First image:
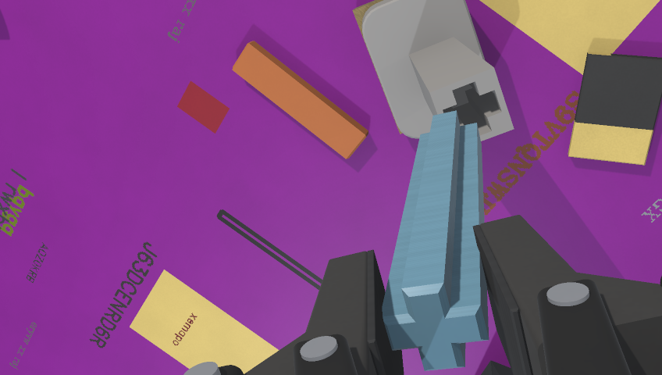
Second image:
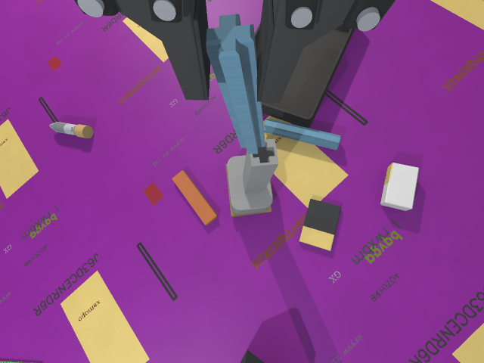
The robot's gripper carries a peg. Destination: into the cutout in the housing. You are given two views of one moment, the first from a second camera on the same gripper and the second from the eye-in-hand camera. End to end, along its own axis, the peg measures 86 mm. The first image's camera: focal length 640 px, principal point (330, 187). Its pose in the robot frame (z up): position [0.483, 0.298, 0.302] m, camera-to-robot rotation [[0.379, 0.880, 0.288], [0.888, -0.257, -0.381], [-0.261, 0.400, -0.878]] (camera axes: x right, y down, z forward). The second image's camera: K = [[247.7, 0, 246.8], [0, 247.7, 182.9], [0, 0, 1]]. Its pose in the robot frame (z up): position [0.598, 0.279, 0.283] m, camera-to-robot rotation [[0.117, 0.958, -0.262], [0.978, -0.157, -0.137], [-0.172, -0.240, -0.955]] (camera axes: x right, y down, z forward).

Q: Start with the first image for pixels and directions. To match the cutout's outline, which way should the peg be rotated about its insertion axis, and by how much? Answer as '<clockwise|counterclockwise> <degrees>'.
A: counterclockwise 6.5
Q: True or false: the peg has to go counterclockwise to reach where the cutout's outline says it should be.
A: True.
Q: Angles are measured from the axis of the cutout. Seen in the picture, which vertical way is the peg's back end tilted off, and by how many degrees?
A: Down, 4.9°
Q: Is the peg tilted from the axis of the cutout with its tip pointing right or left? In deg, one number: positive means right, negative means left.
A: 9.0
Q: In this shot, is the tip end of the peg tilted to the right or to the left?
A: It's tilted to the right.
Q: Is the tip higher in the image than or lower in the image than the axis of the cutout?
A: lower
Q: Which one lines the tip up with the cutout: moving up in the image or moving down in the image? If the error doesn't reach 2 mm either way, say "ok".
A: up
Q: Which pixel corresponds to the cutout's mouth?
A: (472, 110)
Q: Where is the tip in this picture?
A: (450, 138)
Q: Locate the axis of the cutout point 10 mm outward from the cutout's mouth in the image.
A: (478, 118)
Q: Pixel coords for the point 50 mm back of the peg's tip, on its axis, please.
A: (443, 222)
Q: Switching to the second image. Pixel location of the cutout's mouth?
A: (263, 152)
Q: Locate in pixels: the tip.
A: (253, 143)
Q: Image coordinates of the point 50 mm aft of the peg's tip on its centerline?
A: (243, 99)
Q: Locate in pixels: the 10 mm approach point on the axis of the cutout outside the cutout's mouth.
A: (265, 146)
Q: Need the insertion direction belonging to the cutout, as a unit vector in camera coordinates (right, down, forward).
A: [-0.07, 0.27, 0.96]
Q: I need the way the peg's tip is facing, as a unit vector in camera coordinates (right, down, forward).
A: [0.11, 0.23, 0.97]
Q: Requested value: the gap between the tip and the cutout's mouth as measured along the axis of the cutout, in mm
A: 17.2 mm
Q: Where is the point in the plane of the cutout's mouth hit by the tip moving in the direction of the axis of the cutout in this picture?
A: (250, 153)
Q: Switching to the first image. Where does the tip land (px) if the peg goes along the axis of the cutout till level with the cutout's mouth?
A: (442, 123)
